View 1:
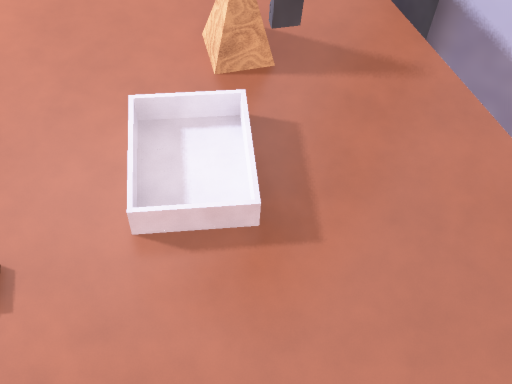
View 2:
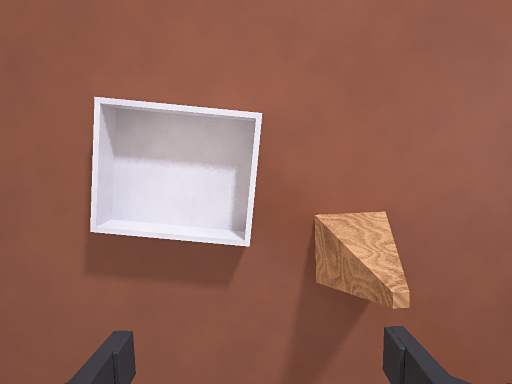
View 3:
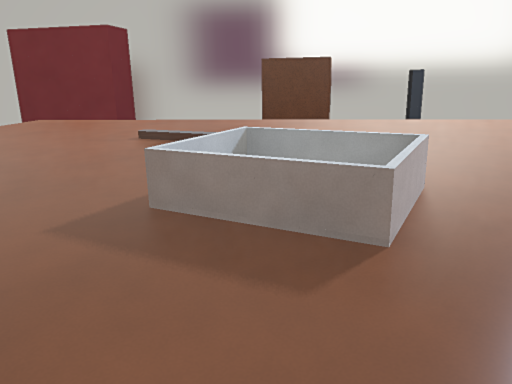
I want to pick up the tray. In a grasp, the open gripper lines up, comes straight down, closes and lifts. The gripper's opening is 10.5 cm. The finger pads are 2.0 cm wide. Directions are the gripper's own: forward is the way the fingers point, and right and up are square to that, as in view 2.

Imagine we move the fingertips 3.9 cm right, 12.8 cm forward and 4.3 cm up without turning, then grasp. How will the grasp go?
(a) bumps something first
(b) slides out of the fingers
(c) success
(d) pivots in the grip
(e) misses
c
